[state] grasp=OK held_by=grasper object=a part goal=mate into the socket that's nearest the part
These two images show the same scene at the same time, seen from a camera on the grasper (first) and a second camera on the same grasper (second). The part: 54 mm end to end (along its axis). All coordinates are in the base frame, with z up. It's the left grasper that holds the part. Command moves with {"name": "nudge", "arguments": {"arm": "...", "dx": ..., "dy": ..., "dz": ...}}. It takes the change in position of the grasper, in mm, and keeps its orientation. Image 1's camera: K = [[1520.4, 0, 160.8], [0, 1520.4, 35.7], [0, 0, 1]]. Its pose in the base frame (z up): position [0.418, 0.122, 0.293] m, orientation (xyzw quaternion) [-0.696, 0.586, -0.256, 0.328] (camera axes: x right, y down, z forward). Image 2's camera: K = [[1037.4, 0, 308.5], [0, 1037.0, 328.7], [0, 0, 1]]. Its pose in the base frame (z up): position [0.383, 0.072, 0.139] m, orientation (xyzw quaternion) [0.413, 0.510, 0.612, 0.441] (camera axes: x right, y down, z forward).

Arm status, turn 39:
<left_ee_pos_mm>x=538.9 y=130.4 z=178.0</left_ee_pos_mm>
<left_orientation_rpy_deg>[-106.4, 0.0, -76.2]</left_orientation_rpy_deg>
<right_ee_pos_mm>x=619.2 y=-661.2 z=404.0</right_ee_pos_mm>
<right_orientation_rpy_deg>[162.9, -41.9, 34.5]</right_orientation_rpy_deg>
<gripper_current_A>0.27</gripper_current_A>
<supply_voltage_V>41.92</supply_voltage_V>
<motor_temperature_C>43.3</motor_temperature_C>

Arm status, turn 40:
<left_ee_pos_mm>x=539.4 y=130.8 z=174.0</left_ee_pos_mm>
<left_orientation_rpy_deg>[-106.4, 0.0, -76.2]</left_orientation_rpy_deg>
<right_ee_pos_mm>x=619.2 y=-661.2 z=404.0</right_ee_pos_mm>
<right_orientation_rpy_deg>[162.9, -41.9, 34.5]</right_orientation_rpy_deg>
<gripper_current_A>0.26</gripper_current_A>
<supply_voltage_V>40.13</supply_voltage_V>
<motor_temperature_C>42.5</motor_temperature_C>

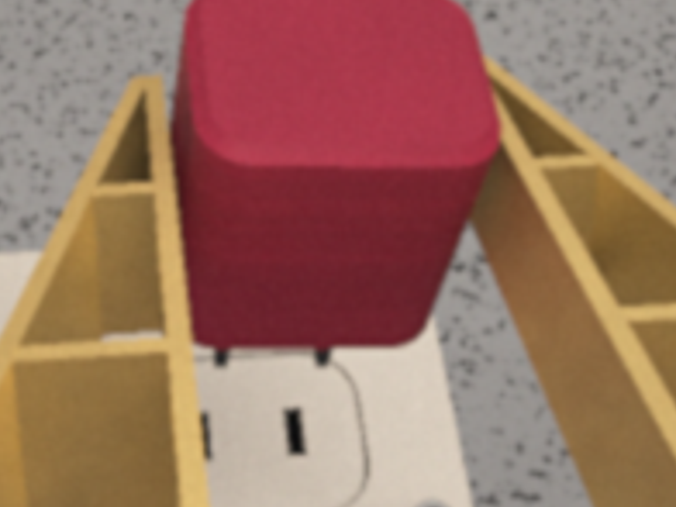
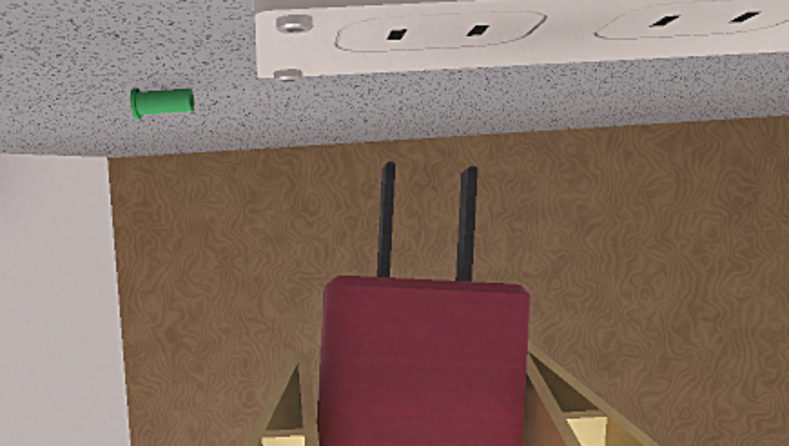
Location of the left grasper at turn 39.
x=538.9 y=130.4 z=178.0
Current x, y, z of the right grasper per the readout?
x=619.2 y=-661.2 z=404.0
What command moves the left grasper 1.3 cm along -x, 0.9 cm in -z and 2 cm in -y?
{"name": "nudge", "arguments": {"arm": "left", "dx": -13.0, "dy": -20.0, "dz": -9.0}}
